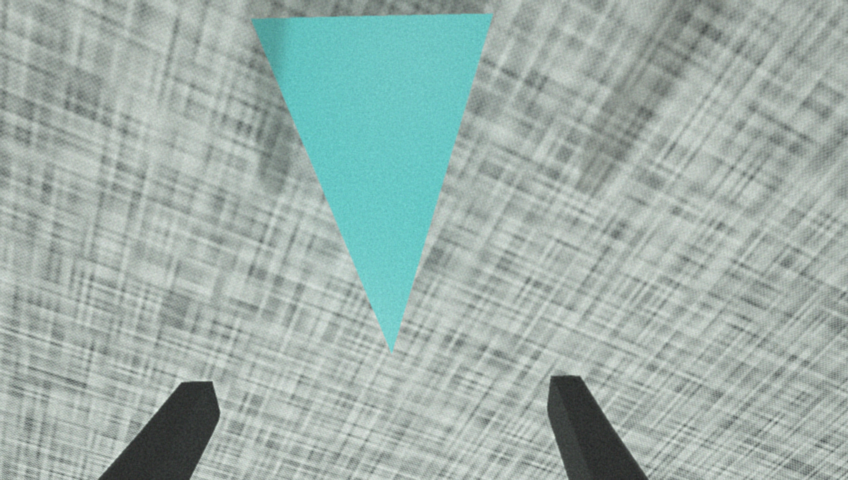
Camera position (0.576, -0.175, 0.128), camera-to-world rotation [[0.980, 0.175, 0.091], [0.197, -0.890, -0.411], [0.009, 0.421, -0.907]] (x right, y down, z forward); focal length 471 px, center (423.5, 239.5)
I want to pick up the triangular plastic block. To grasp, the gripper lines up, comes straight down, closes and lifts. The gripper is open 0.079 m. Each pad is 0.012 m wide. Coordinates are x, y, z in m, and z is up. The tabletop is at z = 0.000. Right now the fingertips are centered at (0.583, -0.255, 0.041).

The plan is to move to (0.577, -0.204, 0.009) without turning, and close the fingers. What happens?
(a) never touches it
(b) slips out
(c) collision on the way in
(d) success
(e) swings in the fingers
d
